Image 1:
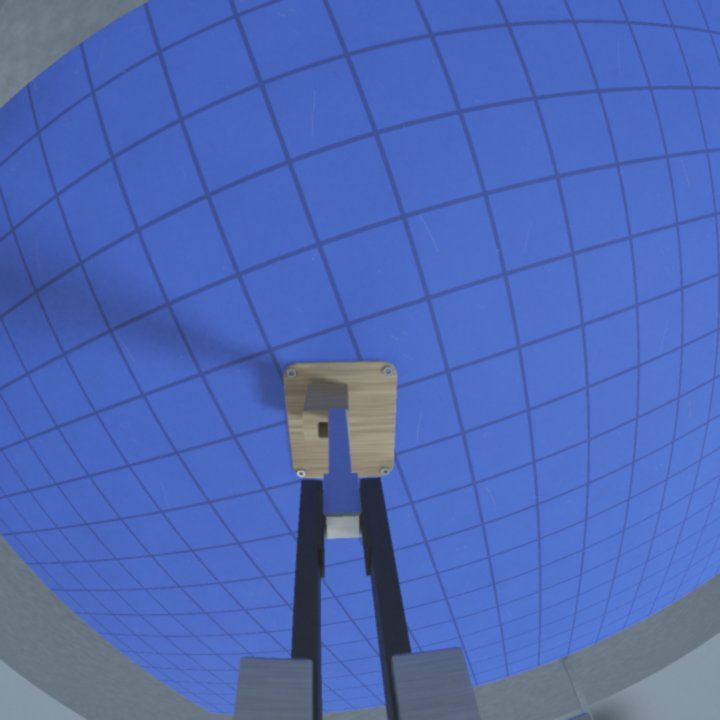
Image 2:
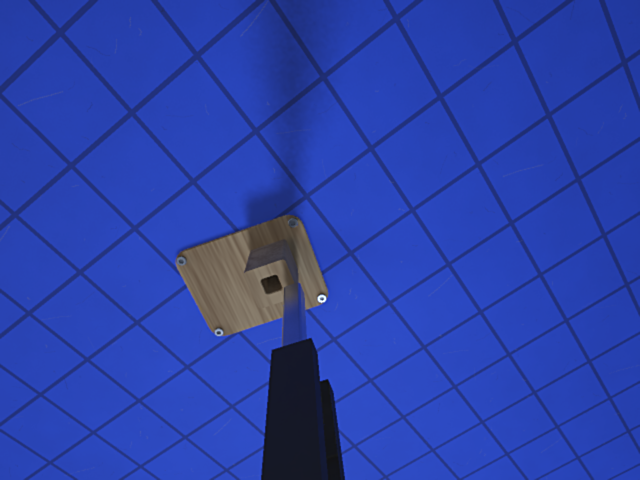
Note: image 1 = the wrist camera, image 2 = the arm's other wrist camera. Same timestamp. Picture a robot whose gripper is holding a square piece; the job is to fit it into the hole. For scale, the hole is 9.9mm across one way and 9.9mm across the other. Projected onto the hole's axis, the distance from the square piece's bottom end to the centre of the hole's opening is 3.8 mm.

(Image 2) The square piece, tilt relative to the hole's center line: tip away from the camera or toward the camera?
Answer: Toward
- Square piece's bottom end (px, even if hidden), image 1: (337, 415)
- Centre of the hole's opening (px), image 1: (326, 430)
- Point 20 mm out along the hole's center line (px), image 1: (325, 452)
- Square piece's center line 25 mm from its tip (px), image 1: (338, 444)
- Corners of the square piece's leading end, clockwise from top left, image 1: (329, 408), (345, 408), (345, 422), (329, 422)
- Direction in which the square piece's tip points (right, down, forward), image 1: [-0.07, -0.38, 0.92]
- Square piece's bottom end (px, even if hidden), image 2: (294, 290)
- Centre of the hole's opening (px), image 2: (271, 284)
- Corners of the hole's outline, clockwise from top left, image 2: (259, 279), (276, 274), (283, 289), (266, 294)
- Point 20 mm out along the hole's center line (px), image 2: (269, 303)
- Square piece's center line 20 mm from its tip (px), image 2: (294, 311)
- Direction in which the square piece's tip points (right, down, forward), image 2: [-0.07, -0.38, 0.92]
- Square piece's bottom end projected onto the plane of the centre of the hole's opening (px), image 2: (294, 287)
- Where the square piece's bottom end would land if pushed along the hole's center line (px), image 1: (337, 412)
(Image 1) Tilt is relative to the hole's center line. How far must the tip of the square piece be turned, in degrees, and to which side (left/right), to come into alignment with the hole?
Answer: 2 degrees, right
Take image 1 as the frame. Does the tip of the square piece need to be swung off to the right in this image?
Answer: Yes.
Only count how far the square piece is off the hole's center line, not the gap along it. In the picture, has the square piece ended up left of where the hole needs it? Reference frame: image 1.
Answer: No
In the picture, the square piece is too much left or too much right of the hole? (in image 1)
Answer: Too much right
